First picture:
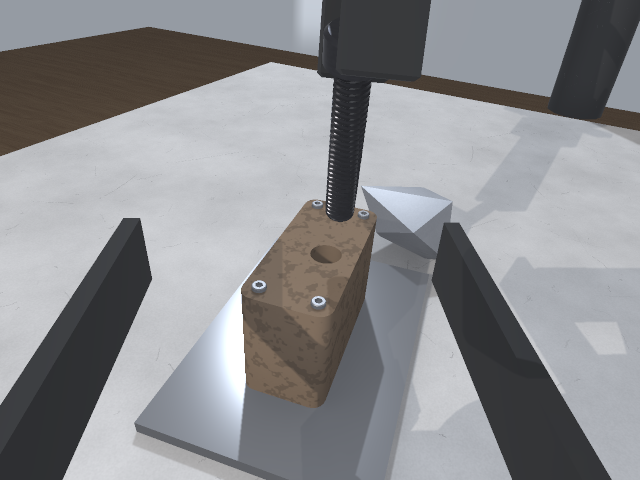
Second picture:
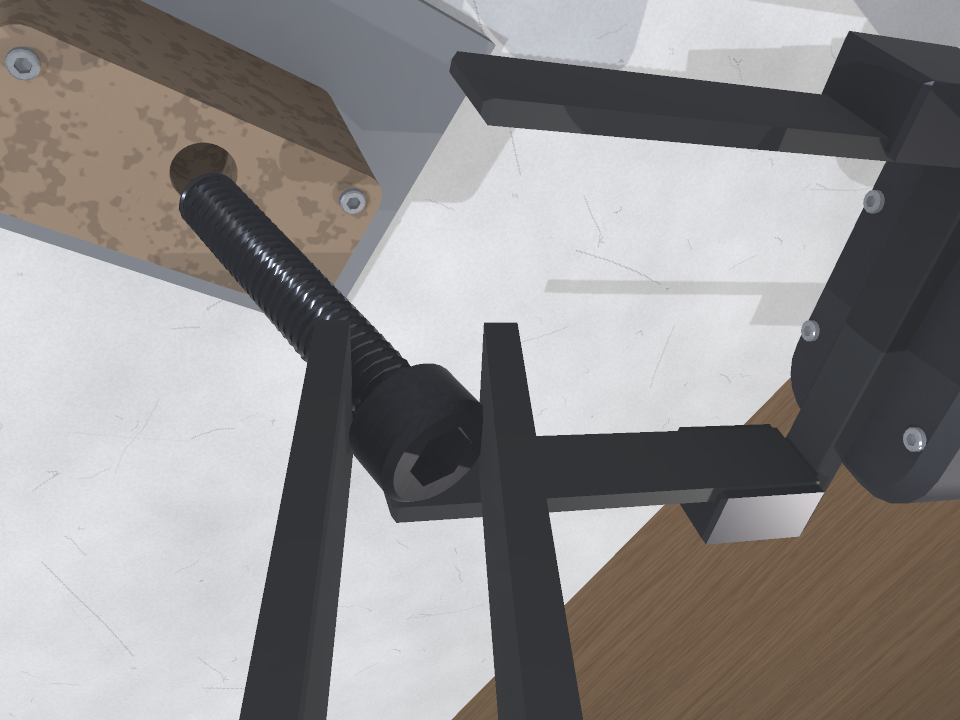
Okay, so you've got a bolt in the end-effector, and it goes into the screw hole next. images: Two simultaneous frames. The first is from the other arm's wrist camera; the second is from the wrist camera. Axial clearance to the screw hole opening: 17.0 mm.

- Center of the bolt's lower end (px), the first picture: (339, 211)
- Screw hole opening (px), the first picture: (326, 254)
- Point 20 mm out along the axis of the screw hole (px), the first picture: (329, 205)
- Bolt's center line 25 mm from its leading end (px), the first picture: (345, 156)
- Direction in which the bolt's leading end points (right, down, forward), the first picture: [-0.04, 0.61, 0.79]
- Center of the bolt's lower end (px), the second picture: (208, 199)
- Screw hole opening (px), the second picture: (203, 173)
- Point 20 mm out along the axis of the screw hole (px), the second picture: (217, 229)
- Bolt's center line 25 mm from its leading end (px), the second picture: (285, 284)
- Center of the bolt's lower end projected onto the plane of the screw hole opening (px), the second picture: (196, 153)
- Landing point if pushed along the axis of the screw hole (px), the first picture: (335, 252)

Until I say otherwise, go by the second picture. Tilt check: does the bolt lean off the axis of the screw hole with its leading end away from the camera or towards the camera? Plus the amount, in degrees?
7 degrees towards

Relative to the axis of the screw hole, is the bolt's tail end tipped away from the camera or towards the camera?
Away

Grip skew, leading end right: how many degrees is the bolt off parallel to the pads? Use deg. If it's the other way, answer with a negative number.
-34

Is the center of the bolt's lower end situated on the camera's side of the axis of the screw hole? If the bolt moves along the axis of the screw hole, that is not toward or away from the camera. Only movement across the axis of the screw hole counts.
Yes

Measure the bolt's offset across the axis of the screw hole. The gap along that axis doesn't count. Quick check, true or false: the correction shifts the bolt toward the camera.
False

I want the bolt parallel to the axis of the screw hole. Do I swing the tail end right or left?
Left

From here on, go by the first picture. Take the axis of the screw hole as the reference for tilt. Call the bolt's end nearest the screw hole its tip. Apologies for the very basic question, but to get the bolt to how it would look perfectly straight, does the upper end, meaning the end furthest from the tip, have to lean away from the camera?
Yes

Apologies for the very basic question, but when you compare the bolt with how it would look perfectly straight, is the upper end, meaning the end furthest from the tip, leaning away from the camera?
No
